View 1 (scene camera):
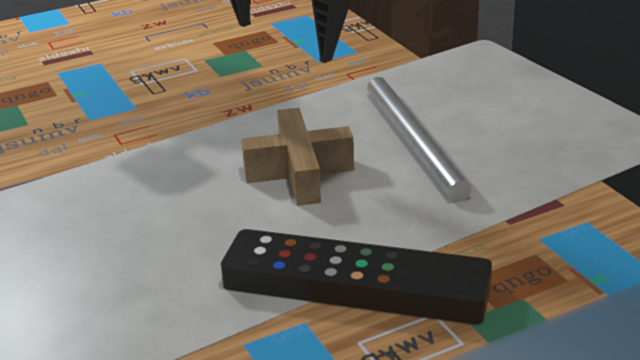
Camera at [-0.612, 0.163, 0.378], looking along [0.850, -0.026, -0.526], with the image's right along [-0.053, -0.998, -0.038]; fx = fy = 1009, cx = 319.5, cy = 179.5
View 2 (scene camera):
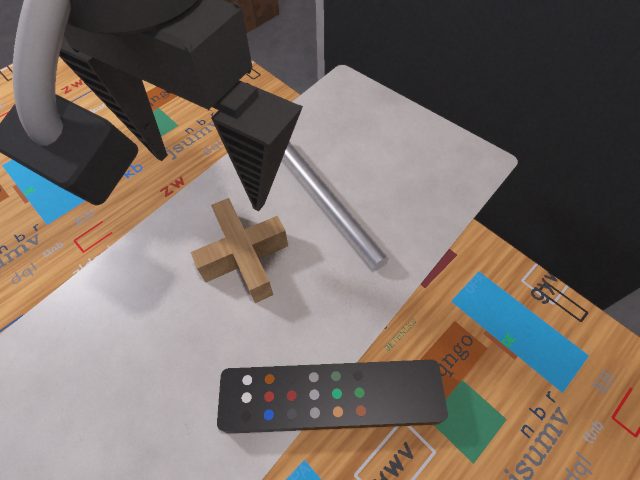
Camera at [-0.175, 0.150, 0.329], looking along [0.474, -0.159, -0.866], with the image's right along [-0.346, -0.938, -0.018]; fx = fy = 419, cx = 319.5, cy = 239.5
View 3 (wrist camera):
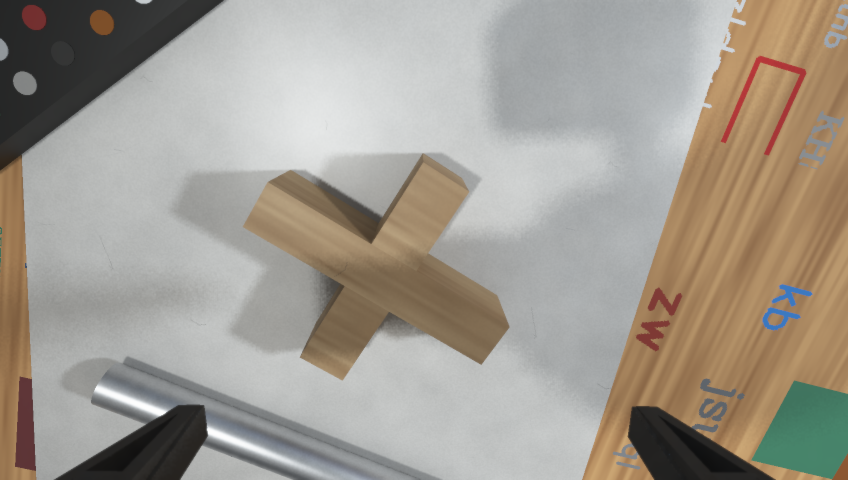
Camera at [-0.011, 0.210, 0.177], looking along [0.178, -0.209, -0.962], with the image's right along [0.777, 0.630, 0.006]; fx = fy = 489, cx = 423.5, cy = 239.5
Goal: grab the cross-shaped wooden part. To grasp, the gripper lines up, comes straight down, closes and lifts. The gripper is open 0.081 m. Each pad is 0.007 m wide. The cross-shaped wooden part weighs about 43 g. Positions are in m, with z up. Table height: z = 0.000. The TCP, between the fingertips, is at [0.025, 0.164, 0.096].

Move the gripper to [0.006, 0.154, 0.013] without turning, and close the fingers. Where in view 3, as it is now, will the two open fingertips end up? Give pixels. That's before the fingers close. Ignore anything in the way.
[244, 259] and [474, 260]

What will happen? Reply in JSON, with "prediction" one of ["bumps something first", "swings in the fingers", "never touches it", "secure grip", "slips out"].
{"prediction": "secure grip"}

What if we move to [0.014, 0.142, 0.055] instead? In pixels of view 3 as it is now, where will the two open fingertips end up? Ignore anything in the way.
[193, 356] and [484, 358]

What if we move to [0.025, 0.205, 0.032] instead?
[371, 192] and [641, 194]

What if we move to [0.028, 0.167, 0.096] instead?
[225, 415] and [649, 416]
